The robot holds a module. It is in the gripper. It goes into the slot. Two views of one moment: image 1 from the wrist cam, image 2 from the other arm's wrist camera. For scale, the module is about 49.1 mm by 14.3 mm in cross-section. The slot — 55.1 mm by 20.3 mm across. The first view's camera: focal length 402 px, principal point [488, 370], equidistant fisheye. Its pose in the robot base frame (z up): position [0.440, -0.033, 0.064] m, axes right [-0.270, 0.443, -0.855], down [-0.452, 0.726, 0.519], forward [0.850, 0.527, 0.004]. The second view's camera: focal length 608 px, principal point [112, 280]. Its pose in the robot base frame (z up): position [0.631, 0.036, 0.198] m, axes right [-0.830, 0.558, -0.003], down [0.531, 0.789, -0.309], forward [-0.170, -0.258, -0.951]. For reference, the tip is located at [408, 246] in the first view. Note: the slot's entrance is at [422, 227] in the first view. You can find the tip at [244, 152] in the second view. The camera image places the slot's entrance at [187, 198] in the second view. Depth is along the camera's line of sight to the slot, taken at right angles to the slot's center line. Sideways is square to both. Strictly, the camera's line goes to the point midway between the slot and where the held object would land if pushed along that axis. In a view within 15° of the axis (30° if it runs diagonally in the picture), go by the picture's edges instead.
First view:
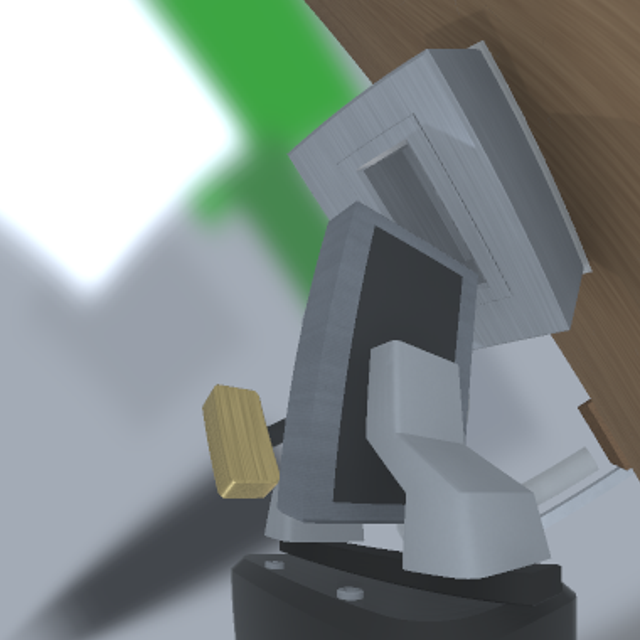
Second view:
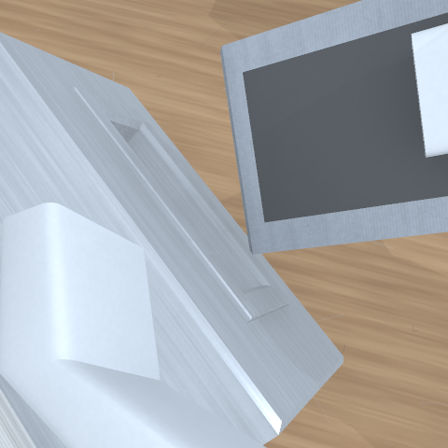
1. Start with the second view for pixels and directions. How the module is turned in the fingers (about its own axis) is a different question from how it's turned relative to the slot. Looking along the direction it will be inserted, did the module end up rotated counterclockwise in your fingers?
Yes
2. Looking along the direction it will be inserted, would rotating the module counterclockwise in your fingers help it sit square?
No
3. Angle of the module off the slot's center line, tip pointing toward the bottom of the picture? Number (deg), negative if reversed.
-30
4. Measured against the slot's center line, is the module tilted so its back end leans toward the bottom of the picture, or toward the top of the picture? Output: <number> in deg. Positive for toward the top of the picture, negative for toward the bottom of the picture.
-30
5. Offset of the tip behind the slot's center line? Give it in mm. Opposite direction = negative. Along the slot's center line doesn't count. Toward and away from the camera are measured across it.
3.7
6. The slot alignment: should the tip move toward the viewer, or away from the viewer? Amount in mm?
toward, 3.7 mm
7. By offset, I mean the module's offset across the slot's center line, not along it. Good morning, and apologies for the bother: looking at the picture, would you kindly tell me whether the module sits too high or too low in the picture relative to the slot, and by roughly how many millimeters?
Too low, by 1.2 mm
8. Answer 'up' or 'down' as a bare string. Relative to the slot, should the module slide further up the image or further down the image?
up
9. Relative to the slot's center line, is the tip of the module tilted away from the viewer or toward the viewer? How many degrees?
away, 14°
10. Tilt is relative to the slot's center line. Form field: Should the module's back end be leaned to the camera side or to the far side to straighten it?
The back end should be leaned 14° to the far side.
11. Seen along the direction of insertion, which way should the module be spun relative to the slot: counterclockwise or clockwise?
It should be spun clockwise.
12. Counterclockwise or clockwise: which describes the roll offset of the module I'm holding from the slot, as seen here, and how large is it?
Counterclockwise, 5°.
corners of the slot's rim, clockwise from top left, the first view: [360, 172], [404, 145], [483, 284], [438, 298]
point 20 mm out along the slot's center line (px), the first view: [395, 254]
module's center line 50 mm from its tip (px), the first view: [385, 411]
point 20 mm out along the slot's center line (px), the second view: [247, 142]
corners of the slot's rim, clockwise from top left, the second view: [106, 113], [143, 125], [266, 281], [241, 287]
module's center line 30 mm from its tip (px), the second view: [374, 124]
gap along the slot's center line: 17.3 mm
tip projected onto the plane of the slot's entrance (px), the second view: [193, 199]
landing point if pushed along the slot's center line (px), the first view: [431, 223]
